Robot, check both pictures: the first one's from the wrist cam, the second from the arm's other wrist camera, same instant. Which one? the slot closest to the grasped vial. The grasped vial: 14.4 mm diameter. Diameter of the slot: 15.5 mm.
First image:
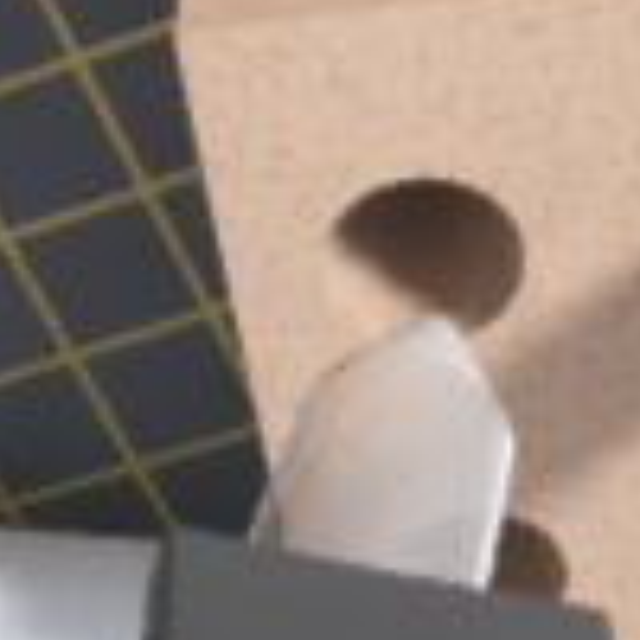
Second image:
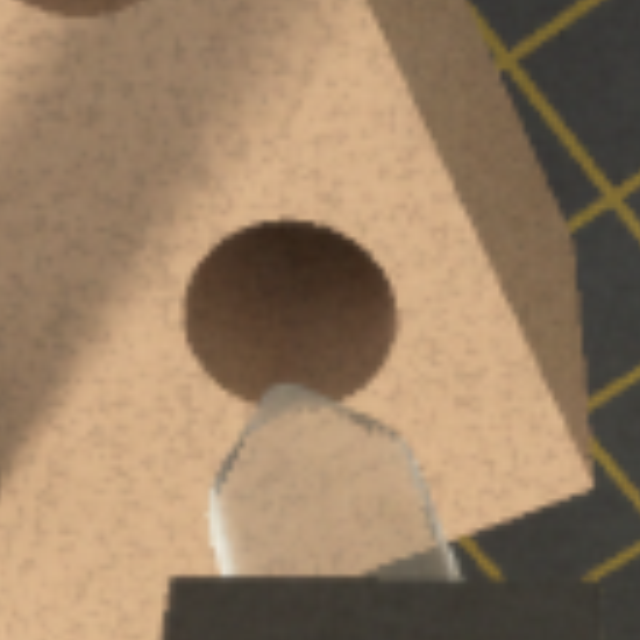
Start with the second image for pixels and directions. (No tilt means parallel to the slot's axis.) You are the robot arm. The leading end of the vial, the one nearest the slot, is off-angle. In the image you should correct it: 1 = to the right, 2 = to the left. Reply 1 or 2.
1
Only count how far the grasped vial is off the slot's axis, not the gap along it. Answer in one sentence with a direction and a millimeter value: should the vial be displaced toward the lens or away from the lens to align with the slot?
It should be displaced 0.9 mm toward the lens.
